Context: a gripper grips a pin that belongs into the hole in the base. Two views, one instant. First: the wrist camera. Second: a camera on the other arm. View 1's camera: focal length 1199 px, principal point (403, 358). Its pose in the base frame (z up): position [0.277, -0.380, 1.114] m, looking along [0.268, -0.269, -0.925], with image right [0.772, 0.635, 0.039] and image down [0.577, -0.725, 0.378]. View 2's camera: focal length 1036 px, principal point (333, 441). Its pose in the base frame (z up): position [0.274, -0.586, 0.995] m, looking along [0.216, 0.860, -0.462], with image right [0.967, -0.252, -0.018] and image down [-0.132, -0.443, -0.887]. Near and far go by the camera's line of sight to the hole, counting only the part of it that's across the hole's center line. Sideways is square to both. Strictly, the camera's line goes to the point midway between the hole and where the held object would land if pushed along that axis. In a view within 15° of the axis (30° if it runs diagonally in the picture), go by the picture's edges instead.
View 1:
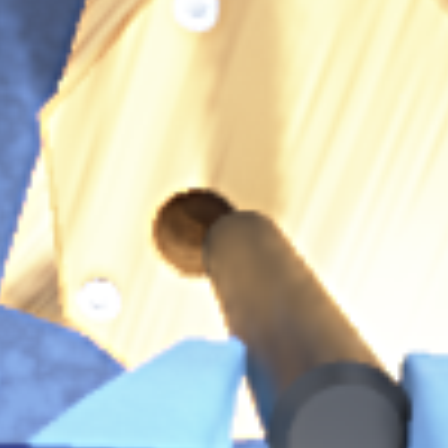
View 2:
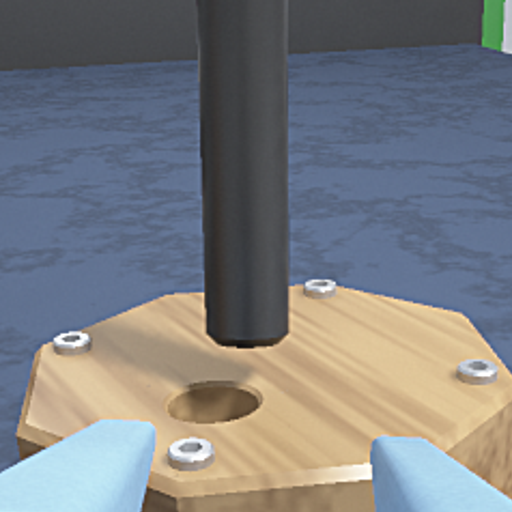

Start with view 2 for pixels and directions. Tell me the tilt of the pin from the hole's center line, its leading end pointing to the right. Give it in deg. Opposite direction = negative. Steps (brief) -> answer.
Leading end at (247, 342)
30 mm back along its center line: (244, 146)
If it were straight, that would be at (236, 150)
The difference has a component of 9.4 px to the right
At about 6.75 px/mm, that's 9.4 / 6.75 = 1.4 mm
Its back end leans asin(1.4 / 30) = 3° that way, so its leading end points to the left
Answer: -3
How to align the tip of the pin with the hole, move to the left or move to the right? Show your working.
Leading end at (247, 342), hole at (212, 401)
Gap along the axis ≈ 7.3 mm
Pushed straight in, it lands at (250, 384)
Its miss has a component of 38.6 px to the right
Scale that way ≈ 6.3 px/mm
Offset = 38.6 / 6.3 = 6.1 mm
Answer: left
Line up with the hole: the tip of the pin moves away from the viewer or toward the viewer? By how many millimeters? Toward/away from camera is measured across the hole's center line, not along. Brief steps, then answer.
View 2: leading end at (247, 342), hole at (212, 401)
View 1: leading end at (244, 250), hole at (196, 233)
Let g be the gap along the axis, d the offset away from view 2's camera, and s the offset to the right in view 2
s ≈ 6.1 mm
In view 2 it looks 8.9 mm out along the axis: 0.91 g + 0.42 d - 0.01 s = 8.9
In view 1 it looks -0.5 mm out along the axis: 0.31 g - 0.88 d + 0.35 s = -0.5
Solving: g = 7.3 mm, d = 5.6 mm
Answer: 5.6 mm toward
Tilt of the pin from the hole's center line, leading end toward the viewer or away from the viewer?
toward
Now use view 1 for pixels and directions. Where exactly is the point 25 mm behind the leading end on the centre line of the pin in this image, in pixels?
(262, 284)
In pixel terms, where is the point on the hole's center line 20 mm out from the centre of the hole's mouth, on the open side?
(180, 272)
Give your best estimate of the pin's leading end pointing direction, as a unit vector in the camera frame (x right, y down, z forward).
[-0.22, -0.27, 0.94]
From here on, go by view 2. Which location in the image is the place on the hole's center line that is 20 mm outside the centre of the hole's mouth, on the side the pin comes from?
(203, 278)
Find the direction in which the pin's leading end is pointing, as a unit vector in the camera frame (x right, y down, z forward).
[0.00, 0.96, 0.26]
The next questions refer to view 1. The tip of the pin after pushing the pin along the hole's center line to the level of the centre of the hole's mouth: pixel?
(248, 237)
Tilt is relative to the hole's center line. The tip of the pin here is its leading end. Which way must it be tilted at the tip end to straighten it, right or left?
right
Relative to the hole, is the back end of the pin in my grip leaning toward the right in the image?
Yes
